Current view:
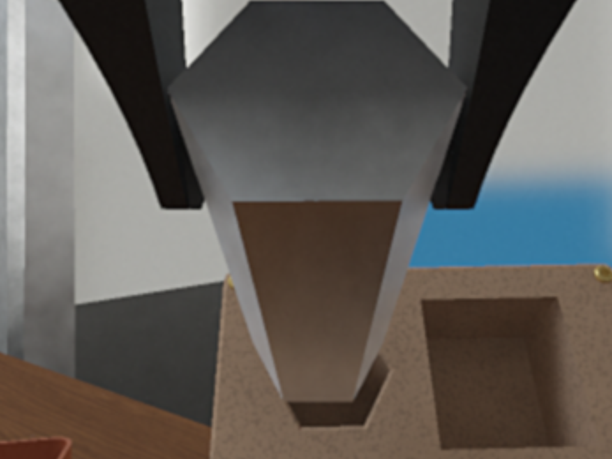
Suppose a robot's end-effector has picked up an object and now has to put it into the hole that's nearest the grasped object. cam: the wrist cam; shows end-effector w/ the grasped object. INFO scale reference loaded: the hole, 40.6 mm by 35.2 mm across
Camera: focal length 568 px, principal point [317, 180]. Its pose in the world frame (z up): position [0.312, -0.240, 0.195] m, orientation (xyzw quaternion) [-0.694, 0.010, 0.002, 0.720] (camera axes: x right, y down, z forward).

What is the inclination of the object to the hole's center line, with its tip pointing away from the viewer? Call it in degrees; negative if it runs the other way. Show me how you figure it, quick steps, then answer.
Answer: Tip at [318, 342]
50 mm back along its center line: [317, 280]
If it were straight, that would be at [318, 268]
The difference has a component of 11.2 px toward the viewer
At about 3.87 px/mm, that's 11.2 / 3.87 = 2.9 mm
Its rear end leans asin(2.9 / 50) = 3° that way, so its tip points away from the viewer
Answer: 3
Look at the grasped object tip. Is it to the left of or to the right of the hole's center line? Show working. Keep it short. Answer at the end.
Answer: Tip at [318, 342], hole at [331, 371]
Gap along the axis ≈ 23.3 mm
Pushed straight in, it lands at [318, 366]
Its miss has a component of 13.2 px to the left
Scale that way ≈ 2.93 px/mm
Offset = 13.2 / 2.93 = 4.5 mm
Answer: left
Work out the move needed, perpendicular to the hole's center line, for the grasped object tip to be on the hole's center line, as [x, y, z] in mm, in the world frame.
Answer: [4.4, -1.0, -1.5]
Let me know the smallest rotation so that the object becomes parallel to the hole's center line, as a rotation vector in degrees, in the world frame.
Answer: [-3, 0, 0]
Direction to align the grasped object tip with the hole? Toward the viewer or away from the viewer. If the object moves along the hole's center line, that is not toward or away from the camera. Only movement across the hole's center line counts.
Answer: toward
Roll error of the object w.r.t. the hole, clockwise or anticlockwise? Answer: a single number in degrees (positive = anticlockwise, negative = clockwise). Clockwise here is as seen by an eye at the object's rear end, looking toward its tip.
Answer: -1
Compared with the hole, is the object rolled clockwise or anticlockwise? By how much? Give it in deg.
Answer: clockwise, 1°
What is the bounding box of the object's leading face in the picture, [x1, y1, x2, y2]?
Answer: [256, 288, 379, 401]
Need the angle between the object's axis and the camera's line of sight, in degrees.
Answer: 16°
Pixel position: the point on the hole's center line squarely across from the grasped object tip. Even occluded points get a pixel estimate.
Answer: [332, 347]
